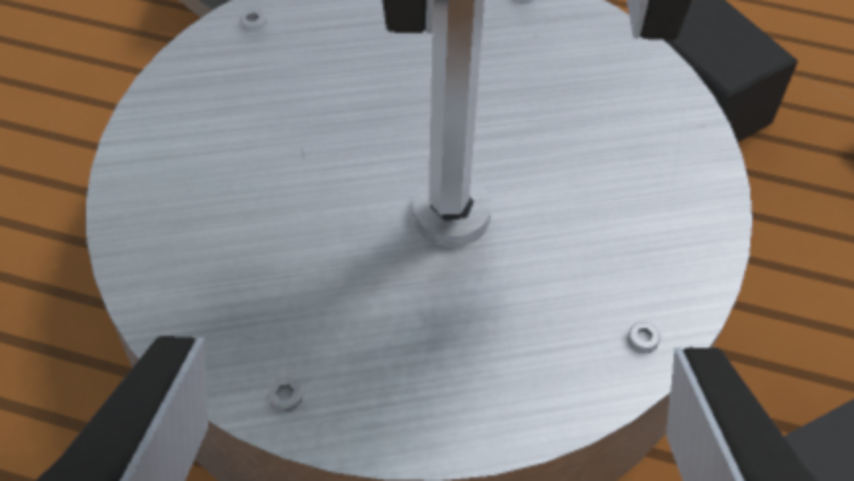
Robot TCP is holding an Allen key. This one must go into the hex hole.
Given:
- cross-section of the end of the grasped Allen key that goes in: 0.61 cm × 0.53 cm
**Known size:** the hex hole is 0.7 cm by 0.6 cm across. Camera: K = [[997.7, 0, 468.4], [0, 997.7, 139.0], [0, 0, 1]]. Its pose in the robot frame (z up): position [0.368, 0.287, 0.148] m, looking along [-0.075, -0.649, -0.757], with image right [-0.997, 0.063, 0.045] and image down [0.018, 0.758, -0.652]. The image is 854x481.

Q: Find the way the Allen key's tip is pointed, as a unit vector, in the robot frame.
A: [0.00, 0.00, -1.00]
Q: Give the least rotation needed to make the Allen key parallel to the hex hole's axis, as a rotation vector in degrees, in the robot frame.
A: [0, 0, 0]
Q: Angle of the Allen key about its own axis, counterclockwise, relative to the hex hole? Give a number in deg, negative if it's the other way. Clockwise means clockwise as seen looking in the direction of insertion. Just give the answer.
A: -6
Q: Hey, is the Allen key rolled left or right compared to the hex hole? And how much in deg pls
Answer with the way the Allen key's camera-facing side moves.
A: left, 6°
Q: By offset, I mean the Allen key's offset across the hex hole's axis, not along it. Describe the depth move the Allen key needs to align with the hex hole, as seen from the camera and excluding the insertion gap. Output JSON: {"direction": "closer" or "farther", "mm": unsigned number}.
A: {"direction": "farther", "mm": 1.6}
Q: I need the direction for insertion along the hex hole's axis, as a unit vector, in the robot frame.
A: [0.00, 0.00, -1.00]
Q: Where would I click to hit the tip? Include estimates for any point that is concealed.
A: (448, 201)
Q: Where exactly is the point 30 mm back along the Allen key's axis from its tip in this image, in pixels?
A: (456, 57)
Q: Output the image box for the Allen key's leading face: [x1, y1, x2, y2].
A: [429, 186, 468, 215]
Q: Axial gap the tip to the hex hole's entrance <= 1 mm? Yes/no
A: no
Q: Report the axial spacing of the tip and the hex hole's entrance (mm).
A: 2.7 mm
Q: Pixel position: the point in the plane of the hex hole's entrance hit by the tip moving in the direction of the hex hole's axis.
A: (448, 212)
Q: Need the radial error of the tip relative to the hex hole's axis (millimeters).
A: 1.7 mm
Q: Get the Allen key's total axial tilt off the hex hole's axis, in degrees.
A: 0°
